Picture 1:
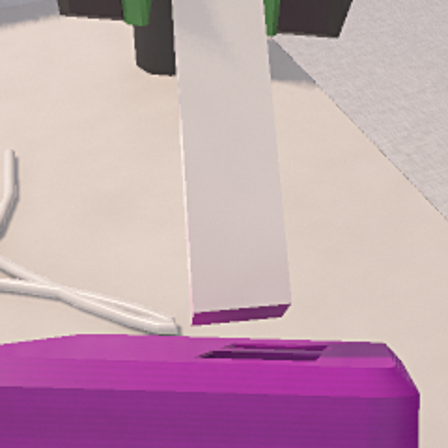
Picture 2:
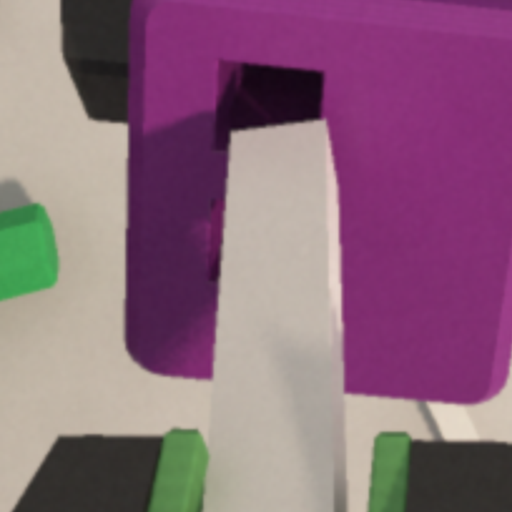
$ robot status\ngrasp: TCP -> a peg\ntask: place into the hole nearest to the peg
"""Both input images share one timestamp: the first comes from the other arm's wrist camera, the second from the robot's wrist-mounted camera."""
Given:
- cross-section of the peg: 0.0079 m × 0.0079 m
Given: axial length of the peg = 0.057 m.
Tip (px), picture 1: x=239, y=315
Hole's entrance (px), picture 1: x=261, y=355
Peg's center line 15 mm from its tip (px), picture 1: x=226, y=145
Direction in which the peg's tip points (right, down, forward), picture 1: [0.12, 0.94, -0.32]
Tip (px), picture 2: x=285, y=161
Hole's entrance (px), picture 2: x=267, y=112
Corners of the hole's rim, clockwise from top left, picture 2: x=217, y=61, x=322, y=72, x=315, y=161, x=213, y=151
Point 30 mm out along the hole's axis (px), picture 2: x=187, y=348
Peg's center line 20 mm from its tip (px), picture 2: x=282, y=347
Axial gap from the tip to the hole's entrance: 3.1 mm
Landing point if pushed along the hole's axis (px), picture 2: x=291, y=142
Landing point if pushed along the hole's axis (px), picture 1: x=237, y=353

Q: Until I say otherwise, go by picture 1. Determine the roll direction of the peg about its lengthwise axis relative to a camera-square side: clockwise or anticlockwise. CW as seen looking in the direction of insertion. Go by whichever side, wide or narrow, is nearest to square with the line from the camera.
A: Anticlockwise

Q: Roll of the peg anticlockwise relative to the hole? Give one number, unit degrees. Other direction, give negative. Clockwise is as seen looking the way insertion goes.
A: 11

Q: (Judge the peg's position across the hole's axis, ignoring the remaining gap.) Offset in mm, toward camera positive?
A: -3.0 mm

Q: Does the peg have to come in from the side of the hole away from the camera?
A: Yes

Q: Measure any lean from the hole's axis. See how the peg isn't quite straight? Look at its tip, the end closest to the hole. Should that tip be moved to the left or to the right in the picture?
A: Left

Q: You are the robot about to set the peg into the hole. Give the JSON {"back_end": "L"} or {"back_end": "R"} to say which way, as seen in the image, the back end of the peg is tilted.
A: {"back_end": "L"}

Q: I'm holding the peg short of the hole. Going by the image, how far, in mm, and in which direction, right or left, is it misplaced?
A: 1.9 mm, left

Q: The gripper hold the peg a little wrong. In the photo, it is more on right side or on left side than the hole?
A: Left side

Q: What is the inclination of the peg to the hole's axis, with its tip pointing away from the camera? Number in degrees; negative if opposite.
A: -9

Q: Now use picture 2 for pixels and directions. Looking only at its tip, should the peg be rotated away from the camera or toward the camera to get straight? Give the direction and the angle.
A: Away from the camera, 6°
